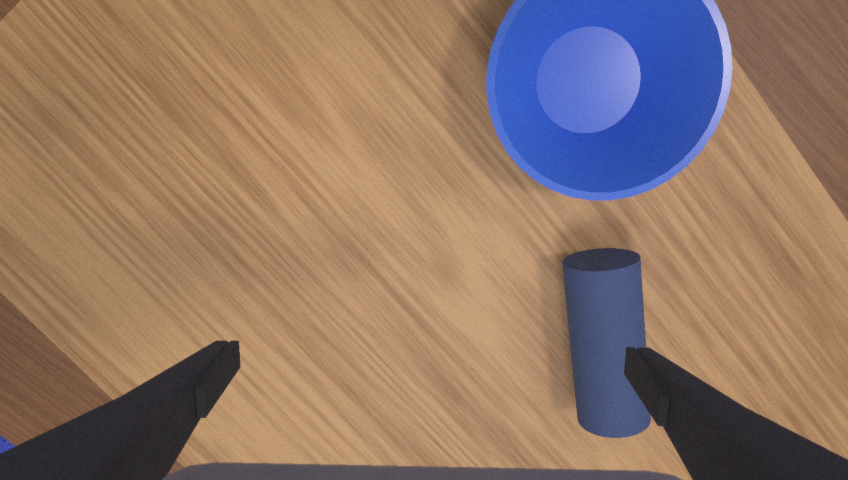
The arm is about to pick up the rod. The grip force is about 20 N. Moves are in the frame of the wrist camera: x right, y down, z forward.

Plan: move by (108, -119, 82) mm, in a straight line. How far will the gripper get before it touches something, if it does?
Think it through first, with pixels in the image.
Path of the gripper's tip: (431, 356) to (713, 0)
Height above the table: 160 mm to 49 mm
Nothing is in the way.
Answer: All the way
